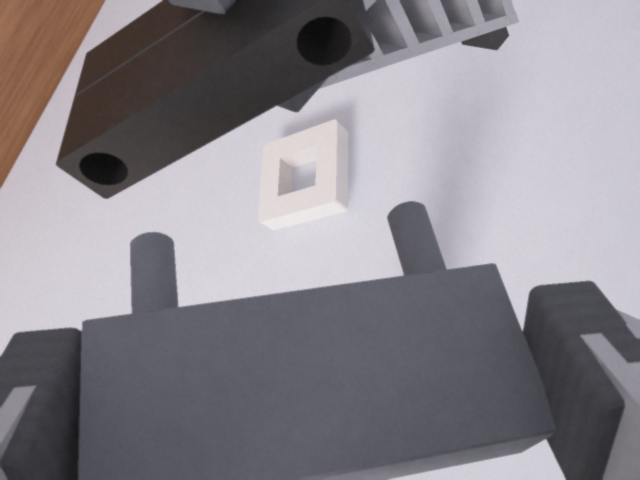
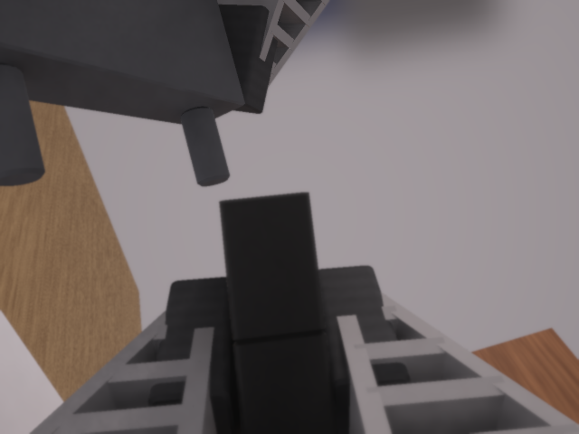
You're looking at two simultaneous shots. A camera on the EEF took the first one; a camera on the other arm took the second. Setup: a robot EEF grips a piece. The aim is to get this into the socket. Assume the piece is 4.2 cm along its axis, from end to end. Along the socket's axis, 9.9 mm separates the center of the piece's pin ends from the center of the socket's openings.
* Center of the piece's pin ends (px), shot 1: [283, 225]
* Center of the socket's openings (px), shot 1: [204, 111]
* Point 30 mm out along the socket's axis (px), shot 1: [195, 266]
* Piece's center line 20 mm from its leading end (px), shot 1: [303, 332]
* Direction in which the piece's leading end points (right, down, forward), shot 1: [-0.19, -0.84, 0.50]
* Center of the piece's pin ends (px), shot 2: [137, 181]
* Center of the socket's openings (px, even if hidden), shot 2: [262, 224]
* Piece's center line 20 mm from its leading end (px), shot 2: [110, 75]
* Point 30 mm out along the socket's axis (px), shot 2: [244, 64]
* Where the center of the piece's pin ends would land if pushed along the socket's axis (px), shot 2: [141, 237]
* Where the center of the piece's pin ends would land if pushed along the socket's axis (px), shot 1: [280, 183]

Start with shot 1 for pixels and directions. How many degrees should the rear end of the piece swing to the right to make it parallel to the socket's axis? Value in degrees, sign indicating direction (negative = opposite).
-7

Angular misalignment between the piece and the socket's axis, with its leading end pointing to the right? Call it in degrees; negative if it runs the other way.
-7

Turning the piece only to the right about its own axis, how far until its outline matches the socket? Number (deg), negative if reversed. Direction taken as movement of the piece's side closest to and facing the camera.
-34

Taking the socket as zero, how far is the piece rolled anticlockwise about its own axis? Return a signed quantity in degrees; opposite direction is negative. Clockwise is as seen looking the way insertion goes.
-34

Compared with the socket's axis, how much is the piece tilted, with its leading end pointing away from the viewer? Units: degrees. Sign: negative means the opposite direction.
-6

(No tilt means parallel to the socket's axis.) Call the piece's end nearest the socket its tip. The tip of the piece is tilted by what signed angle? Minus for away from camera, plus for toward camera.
+6°

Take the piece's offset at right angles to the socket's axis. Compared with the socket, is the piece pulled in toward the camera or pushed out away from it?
Pushed out

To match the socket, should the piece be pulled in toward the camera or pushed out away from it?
Pulled in

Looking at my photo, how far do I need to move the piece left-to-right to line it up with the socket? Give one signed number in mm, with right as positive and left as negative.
-12.8 mm

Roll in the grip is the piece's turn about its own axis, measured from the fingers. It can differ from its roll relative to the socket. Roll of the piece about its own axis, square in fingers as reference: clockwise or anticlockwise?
Clockwise

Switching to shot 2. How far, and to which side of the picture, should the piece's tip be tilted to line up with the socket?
9° to the left

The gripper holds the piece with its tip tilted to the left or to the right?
The tip is tilted to the right.
